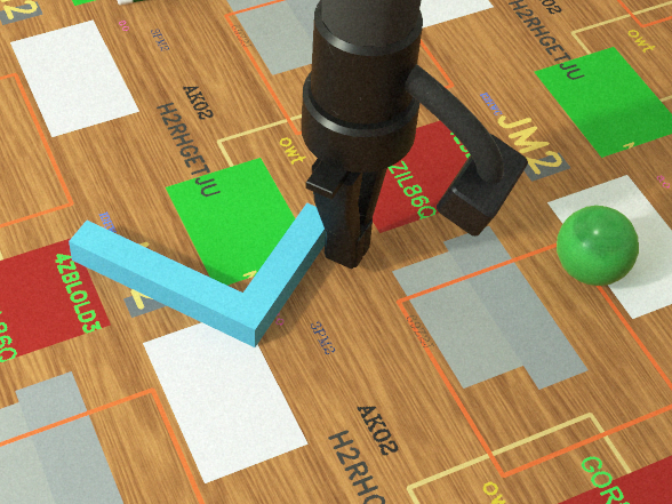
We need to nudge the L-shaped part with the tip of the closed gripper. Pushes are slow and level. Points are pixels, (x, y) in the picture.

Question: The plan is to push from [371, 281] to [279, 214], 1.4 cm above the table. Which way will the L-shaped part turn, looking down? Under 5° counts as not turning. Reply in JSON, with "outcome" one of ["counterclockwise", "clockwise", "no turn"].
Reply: {"outcome": "counterclockwise"}
